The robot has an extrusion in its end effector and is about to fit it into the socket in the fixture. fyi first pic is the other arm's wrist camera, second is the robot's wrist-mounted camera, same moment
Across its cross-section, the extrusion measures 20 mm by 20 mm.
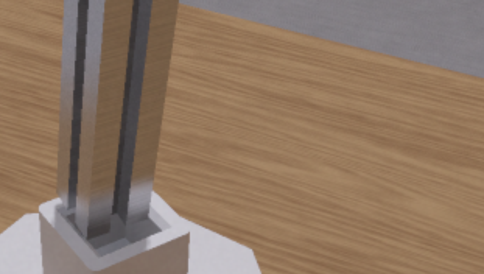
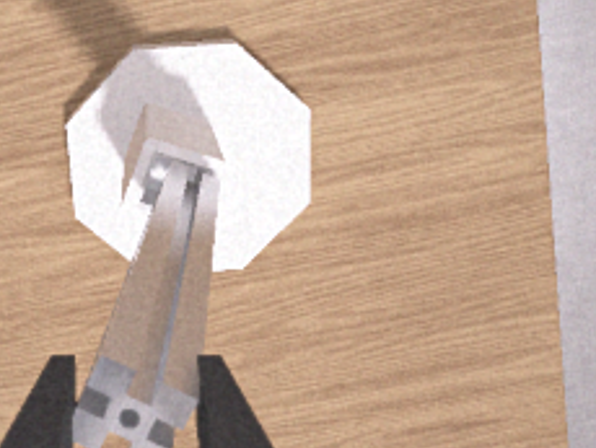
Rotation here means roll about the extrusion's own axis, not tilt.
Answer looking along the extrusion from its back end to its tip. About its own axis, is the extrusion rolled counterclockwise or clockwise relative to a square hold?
Clockwise

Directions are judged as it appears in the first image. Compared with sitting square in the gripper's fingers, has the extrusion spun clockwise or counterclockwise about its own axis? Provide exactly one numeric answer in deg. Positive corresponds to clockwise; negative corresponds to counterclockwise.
22
